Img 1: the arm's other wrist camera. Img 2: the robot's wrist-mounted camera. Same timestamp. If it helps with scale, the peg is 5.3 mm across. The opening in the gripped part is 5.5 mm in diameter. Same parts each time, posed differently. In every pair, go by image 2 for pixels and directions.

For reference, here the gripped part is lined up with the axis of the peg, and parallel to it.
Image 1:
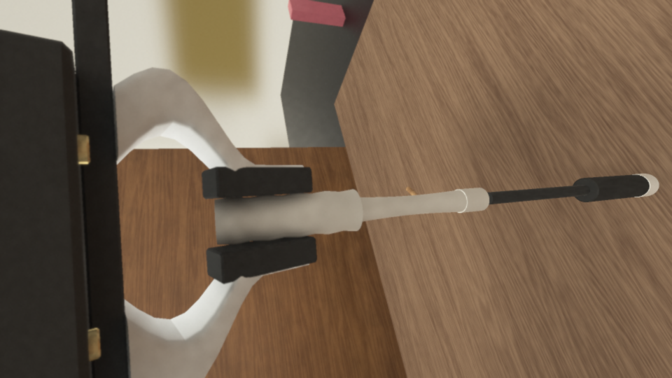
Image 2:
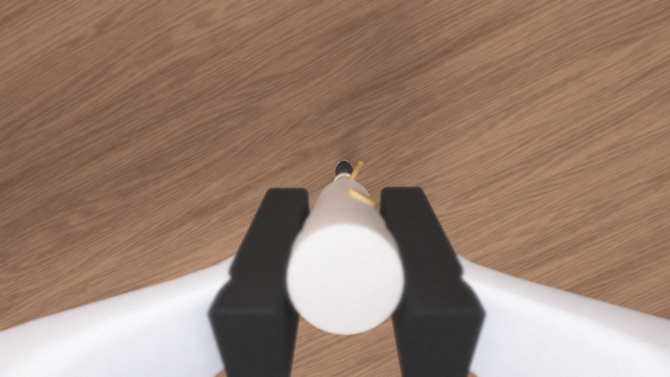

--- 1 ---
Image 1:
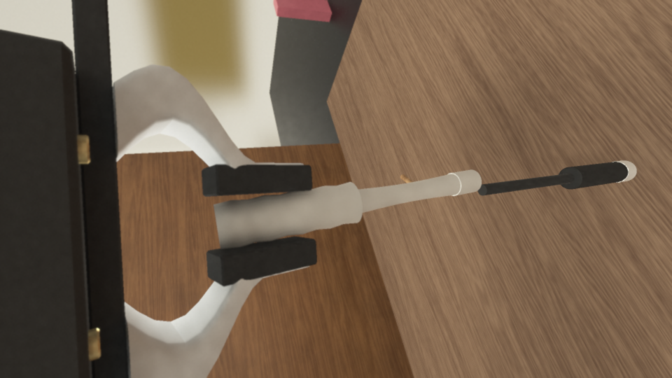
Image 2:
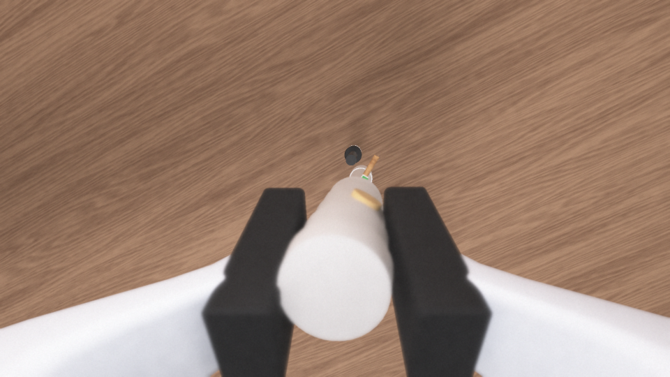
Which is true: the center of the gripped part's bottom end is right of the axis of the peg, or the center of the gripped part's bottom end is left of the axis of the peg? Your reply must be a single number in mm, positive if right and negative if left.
5.0
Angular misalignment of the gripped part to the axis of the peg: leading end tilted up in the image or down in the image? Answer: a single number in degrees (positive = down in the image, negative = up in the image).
-1
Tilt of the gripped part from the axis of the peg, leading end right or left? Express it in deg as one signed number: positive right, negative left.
3
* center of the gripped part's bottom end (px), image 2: (361, 175)
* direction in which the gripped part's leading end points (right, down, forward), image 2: [0.11, -0.19, 0.98]

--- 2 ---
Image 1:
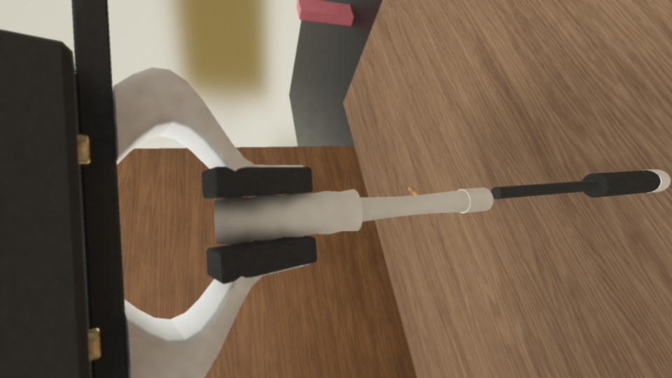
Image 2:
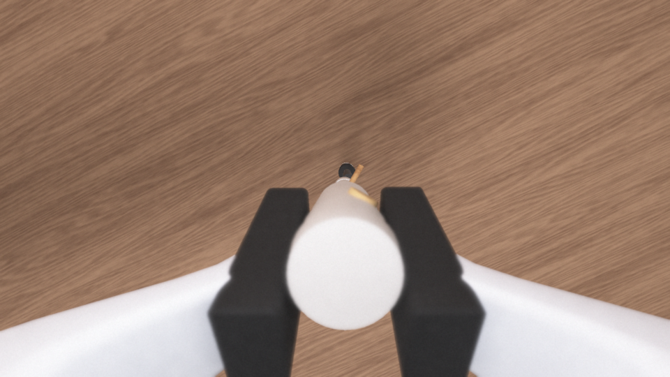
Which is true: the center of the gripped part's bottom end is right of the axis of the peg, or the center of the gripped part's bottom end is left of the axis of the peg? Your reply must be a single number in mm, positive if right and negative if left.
-1.9
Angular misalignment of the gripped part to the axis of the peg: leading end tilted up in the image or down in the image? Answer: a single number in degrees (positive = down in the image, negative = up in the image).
0
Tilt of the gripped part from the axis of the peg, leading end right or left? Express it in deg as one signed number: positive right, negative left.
0
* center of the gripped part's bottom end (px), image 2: (344, 187)
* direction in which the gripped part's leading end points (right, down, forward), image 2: [0.02, -0.12, 0.99]

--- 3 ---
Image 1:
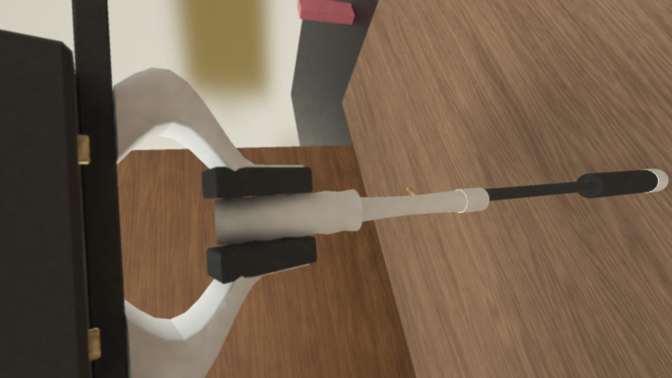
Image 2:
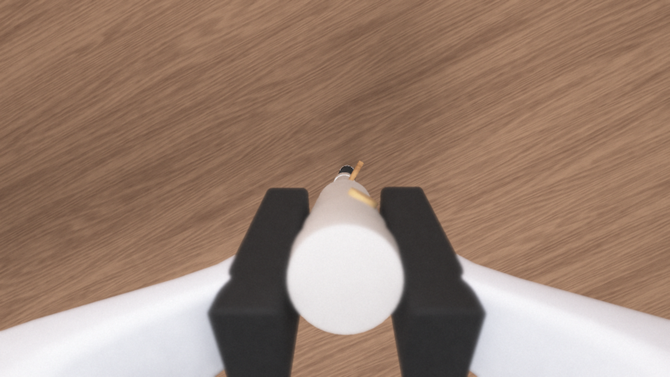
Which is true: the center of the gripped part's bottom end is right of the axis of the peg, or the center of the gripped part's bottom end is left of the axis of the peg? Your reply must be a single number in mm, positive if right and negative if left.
-1.5
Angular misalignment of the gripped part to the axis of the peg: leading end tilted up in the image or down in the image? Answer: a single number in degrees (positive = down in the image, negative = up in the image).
-2
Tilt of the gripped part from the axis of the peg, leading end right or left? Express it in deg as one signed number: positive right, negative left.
0
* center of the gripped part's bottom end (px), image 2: (344, 182)
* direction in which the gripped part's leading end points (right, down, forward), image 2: [0.02, -0.15, 0.99]
